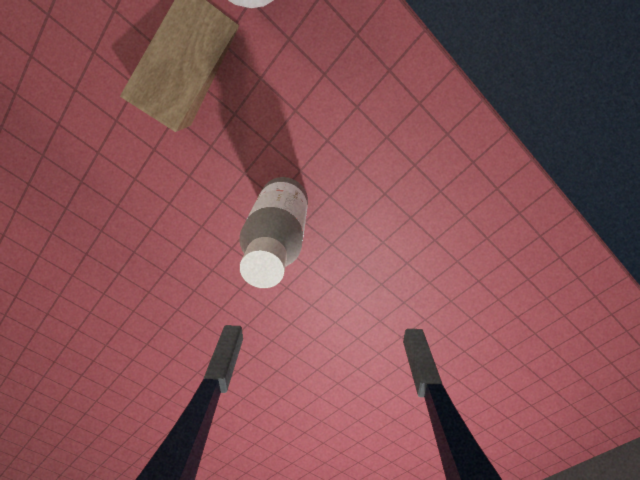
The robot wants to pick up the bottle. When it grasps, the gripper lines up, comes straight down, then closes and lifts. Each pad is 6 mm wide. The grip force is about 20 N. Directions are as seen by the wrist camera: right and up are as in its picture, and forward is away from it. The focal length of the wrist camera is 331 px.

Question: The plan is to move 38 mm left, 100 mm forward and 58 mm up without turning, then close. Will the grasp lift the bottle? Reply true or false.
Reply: false

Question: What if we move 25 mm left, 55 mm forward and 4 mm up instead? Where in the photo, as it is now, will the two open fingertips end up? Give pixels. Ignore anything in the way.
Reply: (222, 299) and (338, 301)

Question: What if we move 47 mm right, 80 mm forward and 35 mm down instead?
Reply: (341, 351) and (444, 353)

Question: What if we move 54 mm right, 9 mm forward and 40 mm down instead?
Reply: (366, 415) and (517, 419)
